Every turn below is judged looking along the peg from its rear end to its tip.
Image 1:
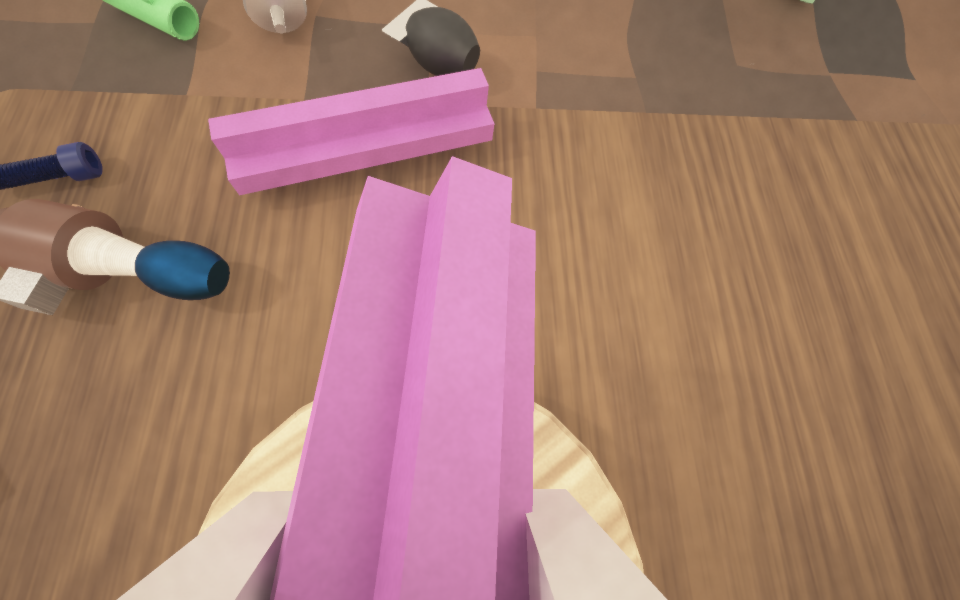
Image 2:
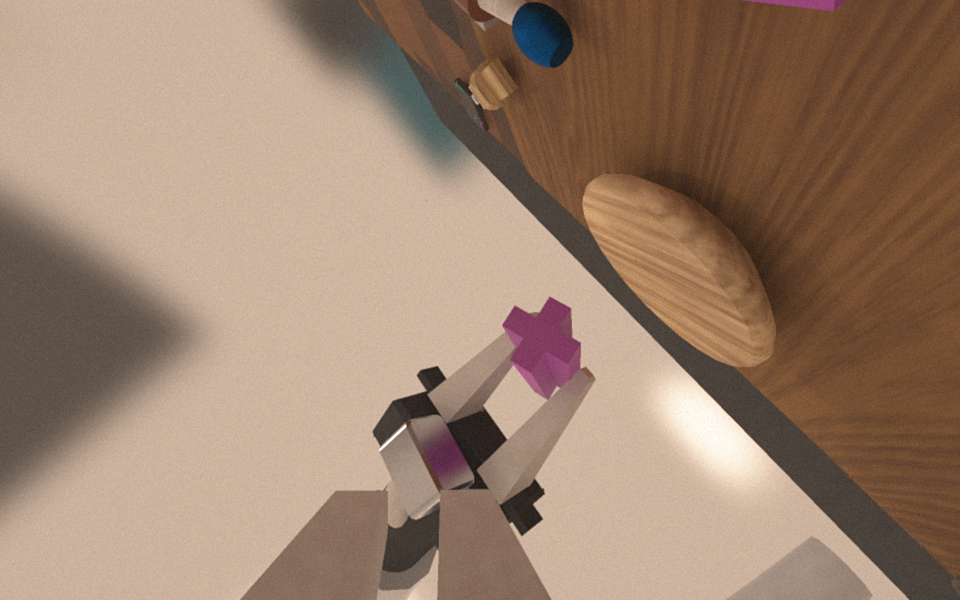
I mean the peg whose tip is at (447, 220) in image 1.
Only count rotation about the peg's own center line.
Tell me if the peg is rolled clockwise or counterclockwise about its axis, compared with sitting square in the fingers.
clockwise
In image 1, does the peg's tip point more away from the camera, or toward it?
away
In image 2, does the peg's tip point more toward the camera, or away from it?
toward
